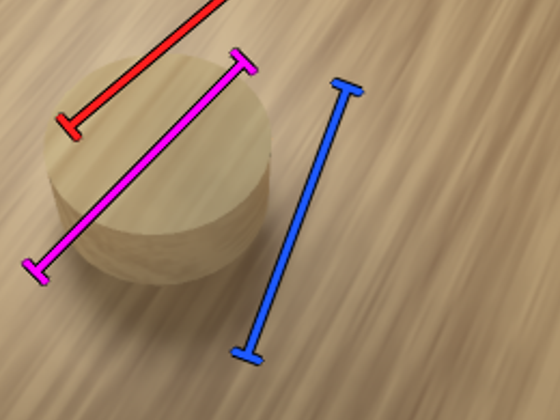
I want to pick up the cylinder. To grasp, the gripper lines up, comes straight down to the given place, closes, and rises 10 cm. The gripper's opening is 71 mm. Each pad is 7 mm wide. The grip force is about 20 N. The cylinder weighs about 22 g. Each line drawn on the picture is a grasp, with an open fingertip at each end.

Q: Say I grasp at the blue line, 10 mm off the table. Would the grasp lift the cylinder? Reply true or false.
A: false
